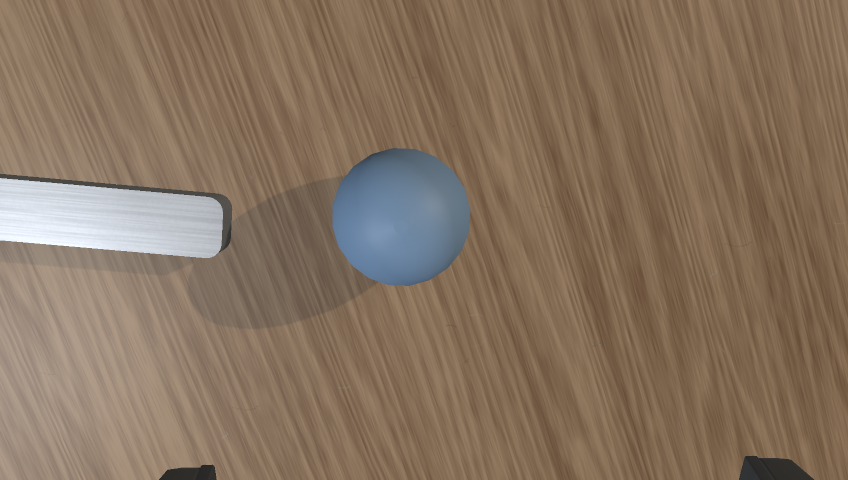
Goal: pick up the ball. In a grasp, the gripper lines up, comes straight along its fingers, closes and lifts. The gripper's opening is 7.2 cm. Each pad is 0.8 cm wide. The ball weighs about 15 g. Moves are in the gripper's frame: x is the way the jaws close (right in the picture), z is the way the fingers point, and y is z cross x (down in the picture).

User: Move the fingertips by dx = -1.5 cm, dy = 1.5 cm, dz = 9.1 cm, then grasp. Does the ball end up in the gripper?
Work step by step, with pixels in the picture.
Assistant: Open fingertips: (253, 275) and (520, 273)
Their height above the table: 1.8 cm
Way in: clear.
The fingers overlap it by 1.1 cm from their tips.
They only catch its edge, so the first finger pushes it aside.
Answer: No
